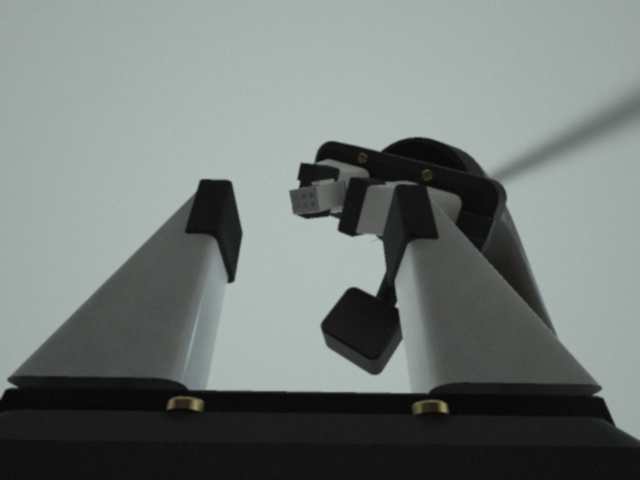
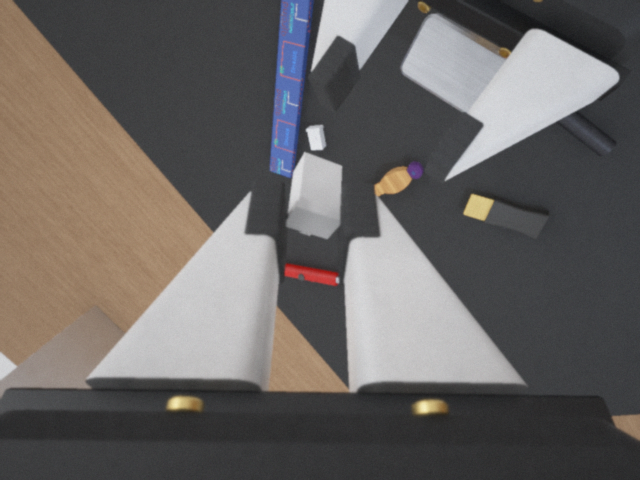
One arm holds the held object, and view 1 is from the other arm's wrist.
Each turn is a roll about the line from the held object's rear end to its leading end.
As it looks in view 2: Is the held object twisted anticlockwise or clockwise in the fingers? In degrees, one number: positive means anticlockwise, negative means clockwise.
-23
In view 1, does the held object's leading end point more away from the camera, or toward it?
Toward
